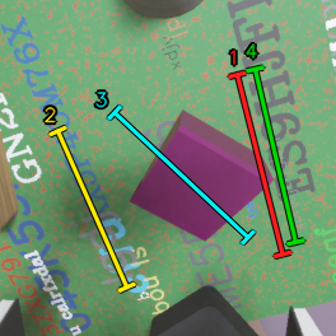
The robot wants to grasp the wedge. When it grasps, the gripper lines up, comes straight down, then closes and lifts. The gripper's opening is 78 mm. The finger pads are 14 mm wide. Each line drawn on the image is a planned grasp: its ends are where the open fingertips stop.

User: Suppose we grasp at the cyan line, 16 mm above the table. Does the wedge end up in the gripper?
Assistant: Yes.
